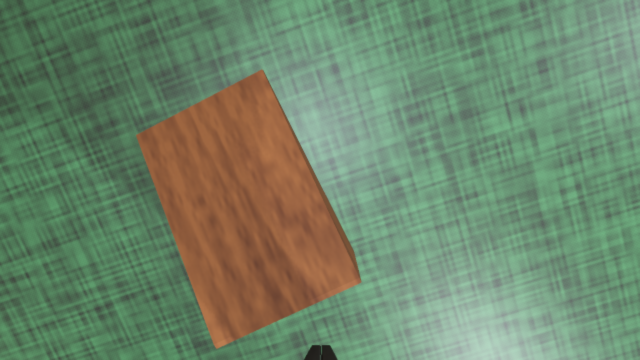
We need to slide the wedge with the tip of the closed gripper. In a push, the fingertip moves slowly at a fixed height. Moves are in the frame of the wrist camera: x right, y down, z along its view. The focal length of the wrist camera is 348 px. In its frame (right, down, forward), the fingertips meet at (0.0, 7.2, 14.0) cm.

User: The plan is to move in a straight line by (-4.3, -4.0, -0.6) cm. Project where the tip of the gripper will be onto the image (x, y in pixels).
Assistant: (211, 261)

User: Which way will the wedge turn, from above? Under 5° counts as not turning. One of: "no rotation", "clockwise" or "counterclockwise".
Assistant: clockwise
